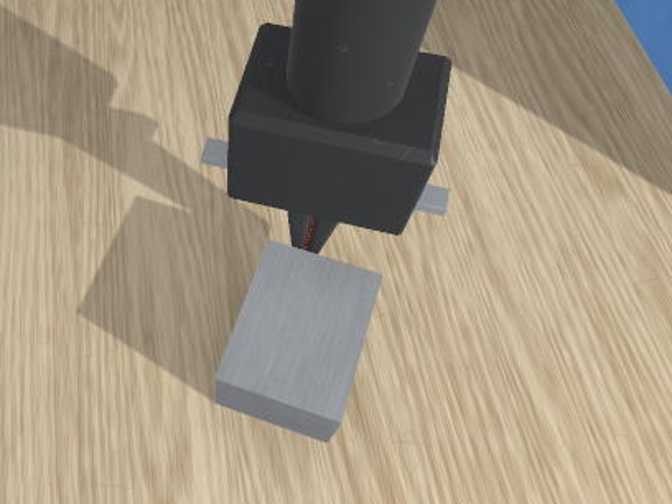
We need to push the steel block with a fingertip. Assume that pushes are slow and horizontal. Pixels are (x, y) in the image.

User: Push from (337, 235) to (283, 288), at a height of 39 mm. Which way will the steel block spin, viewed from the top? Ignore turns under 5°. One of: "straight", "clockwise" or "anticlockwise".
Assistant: anticlockwise
